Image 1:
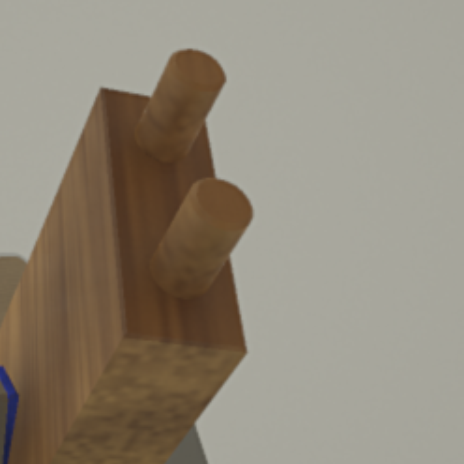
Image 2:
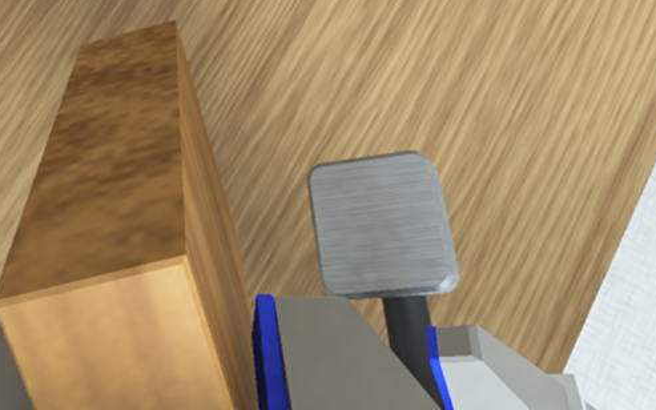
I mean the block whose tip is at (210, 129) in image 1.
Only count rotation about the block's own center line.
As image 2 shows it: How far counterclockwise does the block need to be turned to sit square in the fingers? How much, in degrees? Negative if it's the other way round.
-15
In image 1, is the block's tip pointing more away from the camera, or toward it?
Toward
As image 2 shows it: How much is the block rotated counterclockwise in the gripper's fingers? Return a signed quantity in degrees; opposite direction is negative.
+15
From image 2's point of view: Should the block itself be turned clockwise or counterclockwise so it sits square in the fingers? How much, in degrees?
Clockwise, 15°
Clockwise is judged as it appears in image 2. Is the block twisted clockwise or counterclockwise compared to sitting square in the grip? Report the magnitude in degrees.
Counterclockwise, 15°
